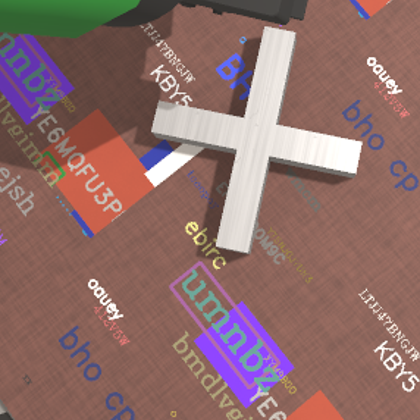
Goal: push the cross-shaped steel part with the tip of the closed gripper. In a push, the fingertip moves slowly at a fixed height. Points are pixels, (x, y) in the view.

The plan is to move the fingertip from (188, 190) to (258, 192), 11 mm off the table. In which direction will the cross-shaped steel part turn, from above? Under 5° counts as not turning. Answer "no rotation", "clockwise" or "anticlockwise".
anticlockwise
